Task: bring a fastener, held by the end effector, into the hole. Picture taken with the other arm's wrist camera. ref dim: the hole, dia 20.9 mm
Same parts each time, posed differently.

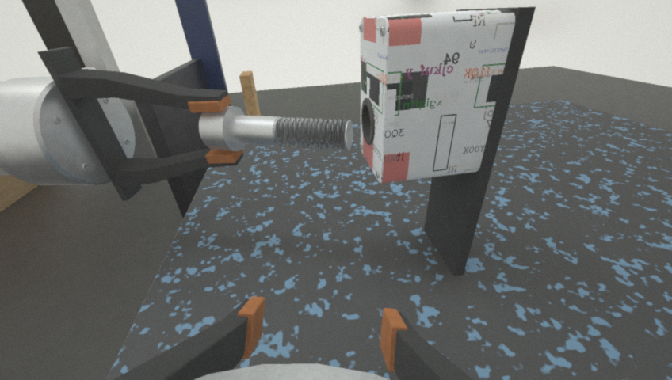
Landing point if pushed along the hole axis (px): (364, 133)
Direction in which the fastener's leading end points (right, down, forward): [0.97, 0.10, -0.24]
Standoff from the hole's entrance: 10 mm

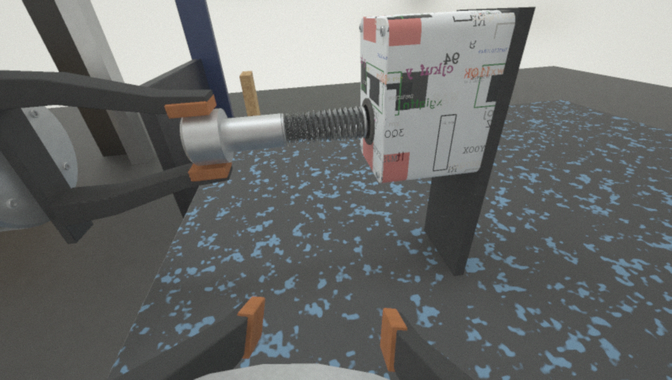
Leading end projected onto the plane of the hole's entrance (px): (366, 121)
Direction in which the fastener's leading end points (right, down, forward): [0.99, -0.12, 0.10]
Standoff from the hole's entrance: 2 mm

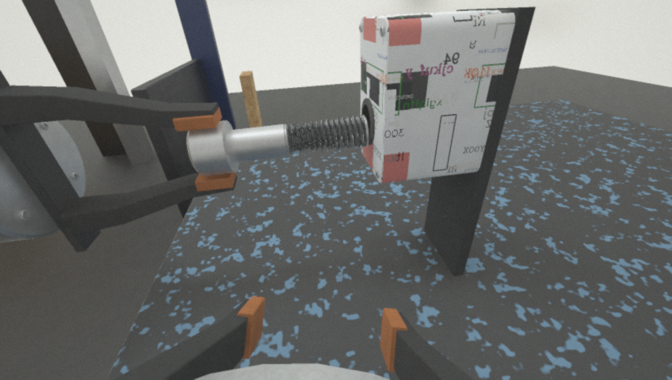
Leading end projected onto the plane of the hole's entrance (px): (366, 131)
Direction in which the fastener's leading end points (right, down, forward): [0.99, -0.13, 0.07]
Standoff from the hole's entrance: 0 mm

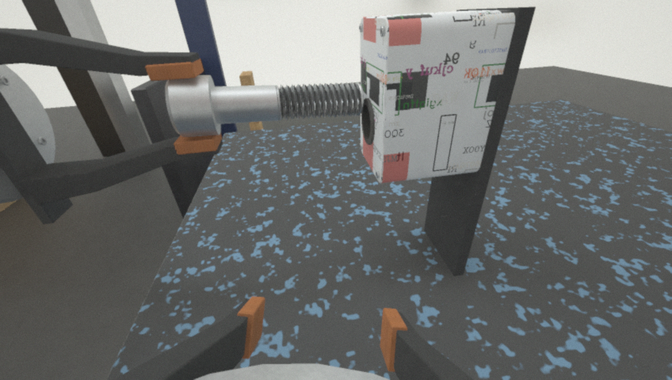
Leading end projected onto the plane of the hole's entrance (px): (363, 98)
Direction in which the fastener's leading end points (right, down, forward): [0.97, -0.12, 0.23]
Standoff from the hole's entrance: 3 mm

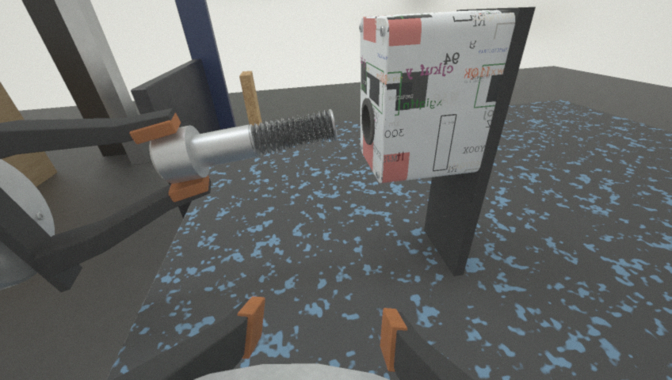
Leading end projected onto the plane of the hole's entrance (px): (366, 121)
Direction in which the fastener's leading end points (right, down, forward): [0.98, -0.21, 0.06]
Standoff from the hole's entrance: 20 mm
